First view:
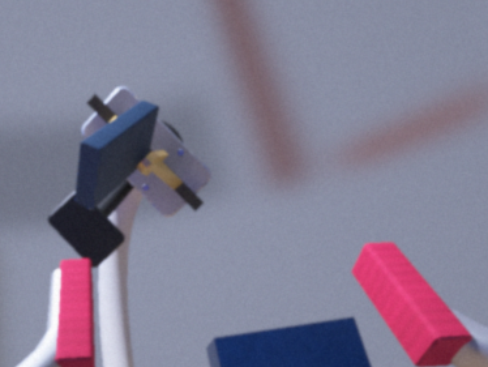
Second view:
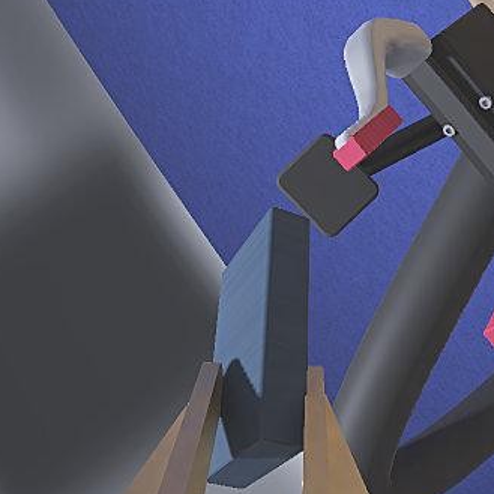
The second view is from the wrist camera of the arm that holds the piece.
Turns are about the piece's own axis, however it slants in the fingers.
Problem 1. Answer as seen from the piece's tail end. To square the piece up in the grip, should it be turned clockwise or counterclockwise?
Counterclockwise
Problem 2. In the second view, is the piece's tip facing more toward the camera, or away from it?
Away
